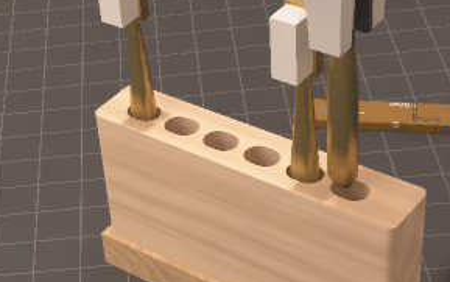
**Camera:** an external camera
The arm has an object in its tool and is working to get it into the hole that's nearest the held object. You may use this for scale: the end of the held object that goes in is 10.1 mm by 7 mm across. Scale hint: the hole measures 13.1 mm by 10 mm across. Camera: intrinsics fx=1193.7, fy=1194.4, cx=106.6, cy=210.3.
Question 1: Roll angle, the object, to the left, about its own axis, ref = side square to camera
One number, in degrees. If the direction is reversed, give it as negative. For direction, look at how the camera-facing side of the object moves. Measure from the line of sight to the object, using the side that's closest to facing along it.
31
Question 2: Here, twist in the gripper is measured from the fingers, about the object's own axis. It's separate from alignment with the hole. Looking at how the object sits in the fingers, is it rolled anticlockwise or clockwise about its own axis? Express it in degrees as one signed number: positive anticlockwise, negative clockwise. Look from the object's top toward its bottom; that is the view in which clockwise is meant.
0
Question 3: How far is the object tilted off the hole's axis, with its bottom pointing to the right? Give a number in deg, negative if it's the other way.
1
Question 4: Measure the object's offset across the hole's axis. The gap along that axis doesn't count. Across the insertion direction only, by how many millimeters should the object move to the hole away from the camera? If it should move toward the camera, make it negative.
-2.7 mm
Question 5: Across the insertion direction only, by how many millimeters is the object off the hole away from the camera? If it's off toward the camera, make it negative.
+2.7 mm
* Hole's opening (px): [350, 189]
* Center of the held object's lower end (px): [342, 183]
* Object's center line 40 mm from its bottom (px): [342, 79]
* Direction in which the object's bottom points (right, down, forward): [0.12, 0.77, 0.62]
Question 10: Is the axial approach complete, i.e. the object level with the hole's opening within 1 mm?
Yes
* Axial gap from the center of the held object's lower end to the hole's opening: 0.2 mm
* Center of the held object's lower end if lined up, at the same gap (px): [350, 188]
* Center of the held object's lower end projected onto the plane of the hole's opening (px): [342, 184]
